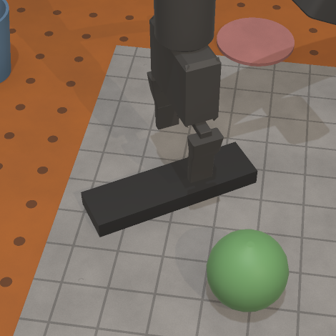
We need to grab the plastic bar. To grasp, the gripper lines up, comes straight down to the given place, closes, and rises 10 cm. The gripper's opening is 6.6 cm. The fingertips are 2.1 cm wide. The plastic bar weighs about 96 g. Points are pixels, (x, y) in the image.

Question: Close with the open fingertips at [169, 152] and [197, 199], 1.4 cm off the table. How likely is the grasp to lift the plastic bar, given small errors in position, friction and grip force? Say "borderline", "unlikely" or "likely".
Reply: borderline
